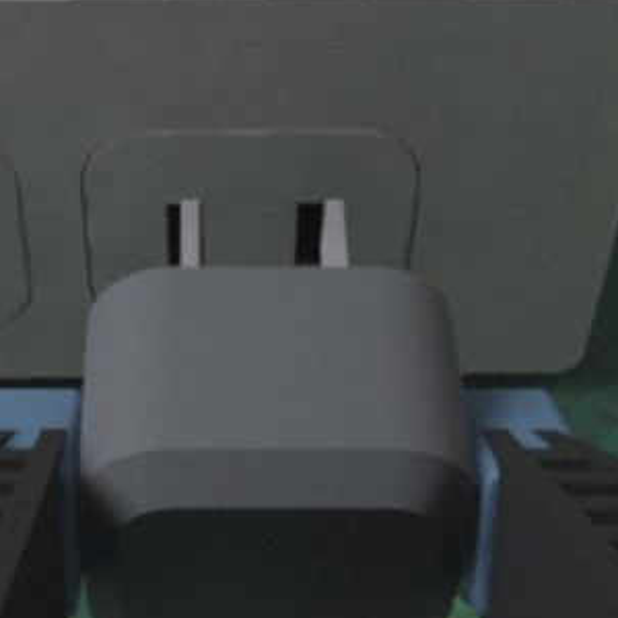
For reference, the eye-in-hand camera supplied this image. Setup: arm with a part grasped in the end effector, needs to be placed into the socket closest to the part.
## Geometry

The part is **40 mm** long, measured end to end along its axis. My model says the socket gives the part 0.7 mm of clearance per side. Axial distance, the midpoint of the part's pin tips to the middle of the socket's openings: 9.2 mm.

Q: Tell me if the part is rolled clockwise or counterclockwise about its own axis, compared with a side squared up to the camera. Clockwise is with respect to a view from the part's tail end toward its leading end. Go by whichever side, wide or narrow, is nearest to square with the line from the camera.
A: Clockwise
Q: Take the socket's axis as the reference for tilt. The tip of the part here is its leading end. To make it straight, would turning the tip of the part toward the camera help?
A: No
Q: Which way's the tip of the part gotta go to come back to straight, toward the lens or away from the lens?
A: Away
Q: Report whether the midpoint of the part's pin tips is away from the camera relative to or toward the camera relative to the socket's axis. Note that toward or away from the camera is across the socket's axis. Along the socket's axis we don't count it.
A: Toward
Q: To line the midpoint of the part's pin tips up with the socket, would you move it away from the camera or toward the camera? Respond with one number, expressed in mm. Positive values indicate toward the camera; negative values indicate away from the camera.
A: -9.6
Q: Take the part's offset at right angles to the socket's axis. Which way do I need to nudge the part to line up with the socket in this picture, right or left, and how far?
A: Left, 1.1 mm
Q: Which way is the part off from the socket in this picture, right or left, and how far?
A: Right, 1.1 mm
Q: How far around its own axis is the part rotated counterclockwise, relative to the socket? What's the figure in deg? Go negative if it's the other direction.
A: -1
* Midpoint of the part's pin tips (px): (260, 223)
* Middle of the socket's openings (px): (249, 236)
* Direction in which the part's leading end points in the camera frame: [0.00, -0.80, 0.60]
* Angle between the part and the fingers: 28°
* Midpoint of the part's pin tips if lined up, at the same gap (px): (251, 301)
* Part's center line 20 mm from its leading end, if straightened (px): (268, 386)
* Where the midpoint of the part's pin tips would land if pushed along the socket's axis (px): (257, 158)
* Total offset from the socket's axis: 9.6 mm
